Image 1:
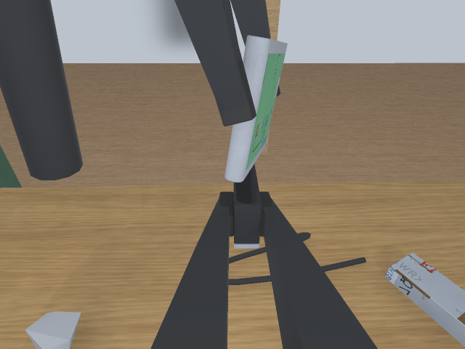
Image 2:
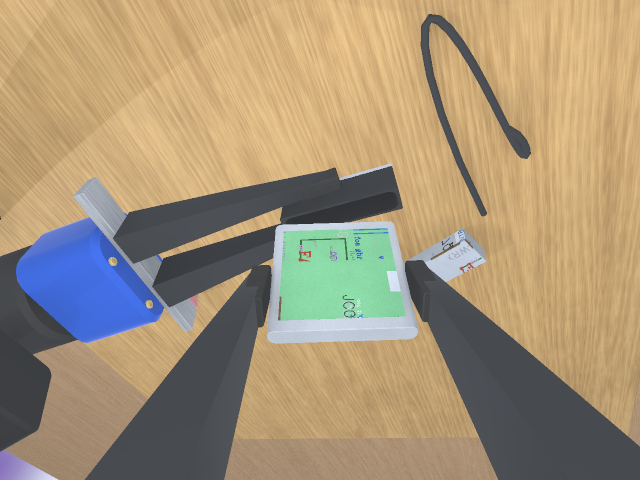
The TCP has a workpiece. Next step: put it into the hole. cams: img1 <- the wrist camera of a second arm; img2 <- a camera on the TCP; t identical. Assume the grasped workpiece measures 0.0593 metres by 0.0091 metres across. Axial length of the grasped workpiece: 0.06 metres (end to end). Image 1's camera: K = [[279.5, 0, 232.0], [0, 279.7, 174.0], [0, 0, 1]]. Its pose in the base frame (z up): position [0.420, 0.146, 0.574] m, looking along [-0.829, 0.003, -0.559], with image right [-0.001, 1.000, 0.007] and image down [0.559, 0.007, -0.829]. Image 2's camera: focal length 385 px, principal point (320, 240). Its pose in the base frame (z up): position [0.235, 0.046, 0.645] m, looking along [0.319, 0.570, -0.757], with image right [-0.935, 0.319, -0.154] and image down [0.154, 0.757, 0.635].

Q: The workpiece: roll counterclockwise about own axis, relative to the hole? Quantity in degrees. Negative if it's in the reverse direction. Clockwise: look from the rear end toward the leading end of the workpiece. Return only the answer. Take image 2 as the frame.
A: -17.3

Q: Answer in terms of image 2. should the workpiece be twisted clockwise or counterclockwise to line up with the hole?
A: counterclockwise

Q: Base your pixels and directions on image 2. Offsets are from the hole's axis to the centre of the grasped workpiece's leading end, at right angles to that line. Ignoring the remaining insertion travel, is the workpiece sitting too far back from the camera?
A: Yes.

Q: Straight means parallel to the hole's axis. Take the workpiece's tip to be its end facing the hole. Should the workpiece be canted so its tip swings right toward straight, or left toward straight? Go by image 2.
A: Right

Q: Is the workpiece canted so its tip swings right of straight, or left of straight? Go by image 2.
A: Left

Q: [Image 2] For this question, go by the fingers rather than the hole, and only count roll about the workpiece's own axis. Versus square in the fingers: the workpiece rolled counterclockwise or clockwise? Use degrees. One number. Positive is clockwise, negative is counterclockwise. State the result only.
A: 0.0

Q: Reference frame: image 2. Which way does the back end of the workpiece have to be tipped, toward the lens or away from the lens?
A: Toward the lens

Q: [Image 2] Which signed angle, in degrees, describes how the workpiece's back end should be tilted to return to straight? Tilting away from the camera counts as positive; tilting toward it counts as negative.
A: -8.5°
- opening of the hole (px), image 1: (245, 175)
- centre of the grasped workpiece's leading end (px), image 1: (247, 160)
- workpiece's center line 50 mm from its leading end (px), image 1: (266, 63)
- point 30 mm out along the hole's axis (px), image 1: (246, 124)
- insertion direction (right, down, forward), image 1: [0.00, 0.90, 0.44]
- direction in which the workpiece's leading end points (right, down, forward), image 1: [-0.15, 0.89, 0.44]
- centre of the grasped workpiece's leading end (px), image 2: (335, 229)
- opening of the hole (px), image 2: (340, 213)
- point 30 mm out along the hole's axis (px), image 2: (341, 249)
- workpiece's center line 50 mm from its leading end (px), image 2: (341, 313)
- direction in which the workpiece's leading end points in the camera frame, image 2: [-0.02, -0.71, 0.70]
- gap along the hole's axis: 11 mm
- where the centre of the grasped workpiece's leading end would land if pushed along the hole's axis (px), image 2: (334, 217)
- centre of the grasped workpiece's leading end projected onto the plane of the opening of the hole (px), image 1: (247, 177)

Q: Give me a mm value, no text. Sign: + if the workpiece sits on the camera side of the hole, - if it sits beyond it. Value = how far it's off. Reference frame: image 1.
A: 3

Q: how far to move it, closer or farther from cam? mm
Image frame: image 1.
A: farther, 3 mm
